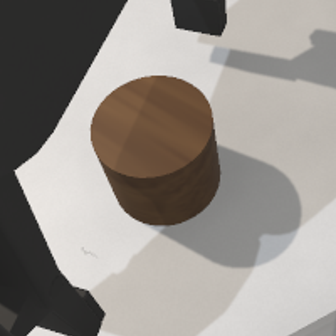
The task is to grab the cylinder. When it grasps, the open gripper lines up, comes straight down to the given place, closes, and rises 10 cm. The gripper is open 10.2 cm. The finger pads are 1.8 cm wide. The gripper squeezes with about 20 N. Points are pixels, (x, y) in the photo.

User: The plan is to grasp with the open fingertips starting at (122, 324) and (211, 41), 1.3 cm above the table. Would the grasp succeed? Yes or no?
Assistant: Yes
